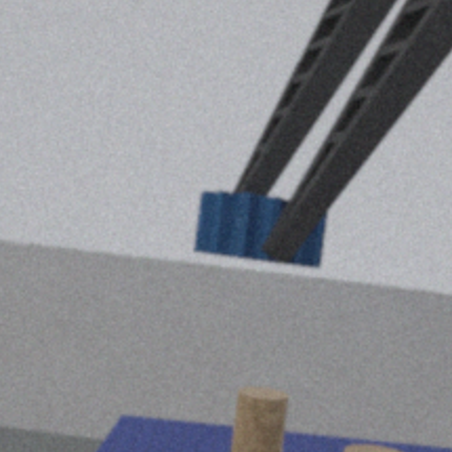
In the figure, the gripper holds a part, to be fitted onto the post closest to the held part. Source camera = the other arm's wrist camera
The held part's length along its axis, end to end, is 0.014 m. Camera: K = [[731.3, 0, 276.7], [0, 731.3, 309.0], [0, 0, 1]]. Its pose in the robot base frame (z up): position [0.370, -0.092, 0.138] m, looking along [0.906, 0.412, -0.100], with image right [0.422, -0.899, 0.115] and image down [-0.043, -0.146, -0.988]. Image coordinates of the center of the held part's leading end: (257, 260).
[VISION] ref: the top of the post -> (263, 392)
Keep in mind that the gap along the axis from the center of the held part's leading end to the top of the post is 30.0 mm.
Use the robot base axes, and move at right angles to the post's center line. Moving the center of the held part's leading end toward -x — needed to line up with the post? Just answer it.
Yes
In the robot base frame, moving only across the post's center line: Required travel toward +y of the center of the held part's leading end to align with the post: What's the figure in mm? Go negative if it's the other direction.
-10
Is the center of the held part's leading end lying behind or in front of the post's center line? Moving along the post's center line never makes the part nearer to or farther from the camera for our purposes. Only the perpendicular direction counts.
Behind
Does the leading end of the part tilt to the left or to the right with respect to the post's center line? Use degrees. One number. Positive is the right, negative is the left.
-1
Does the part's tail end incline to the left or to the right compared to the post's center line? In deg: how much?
Right, 1°
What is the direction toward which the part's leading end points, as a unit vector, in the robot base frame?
[-0.05, 0.00, -1.00]
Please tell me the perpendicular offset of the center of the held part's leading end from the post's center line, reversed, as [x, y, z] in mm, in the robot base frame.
[-8.3, -9.6, 0.0]
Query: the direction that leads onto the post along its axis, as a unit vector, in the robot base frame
[0.00, 0.00, -1.00]
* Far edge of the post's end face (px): (263, 387)
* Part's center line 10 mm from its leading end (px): (262, 219)
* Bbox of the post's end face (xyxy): [238, 386, 288, 399]
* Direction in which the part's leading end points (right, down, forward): [-0.13, 0.99, 0.05]
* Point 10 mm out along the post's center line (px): (268, 350)
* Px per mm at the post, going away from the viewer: 0.9
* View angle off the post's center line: 78°
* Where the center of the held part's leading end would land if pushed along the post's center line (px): (243, 380)
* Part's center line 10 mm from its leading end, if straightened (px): (261, 219)
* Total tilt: 3°
